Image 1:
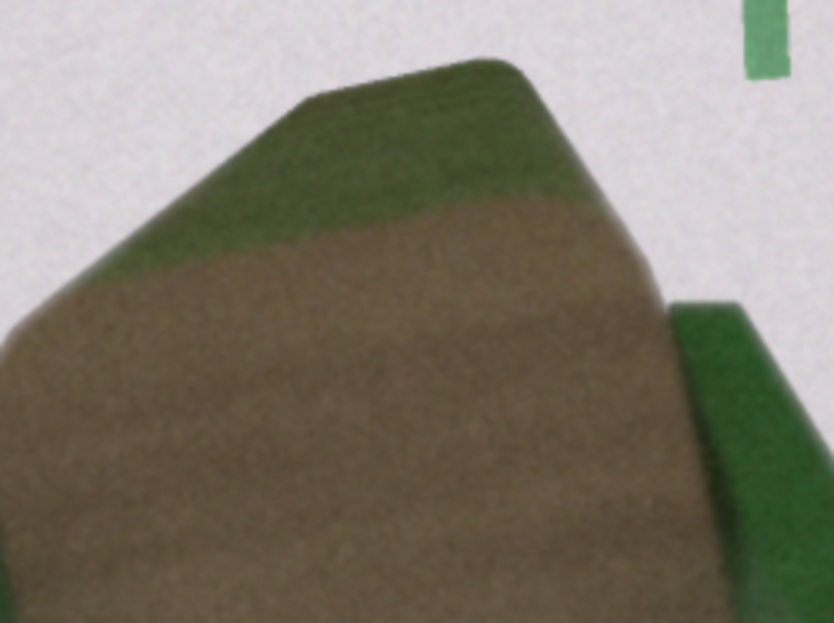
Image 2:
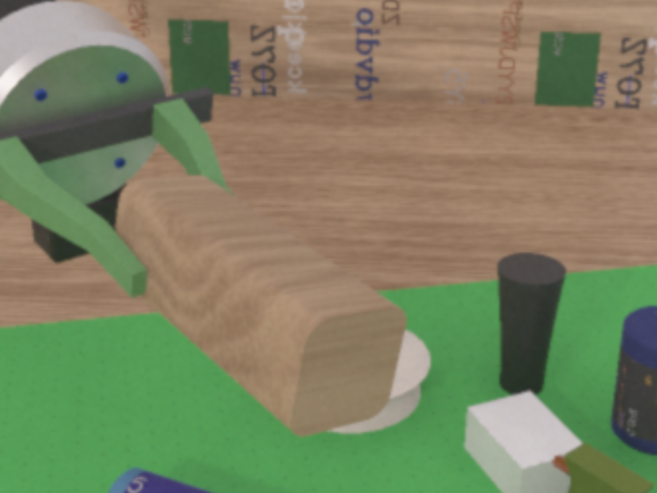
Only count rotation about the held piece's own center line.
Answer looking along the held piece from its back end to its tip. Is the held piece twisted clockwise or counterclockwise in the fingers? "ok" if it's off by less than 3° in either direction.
counterclockwise
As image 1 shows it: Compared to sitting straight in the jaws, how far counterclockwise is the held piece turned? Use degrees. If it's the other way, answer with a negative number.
+12
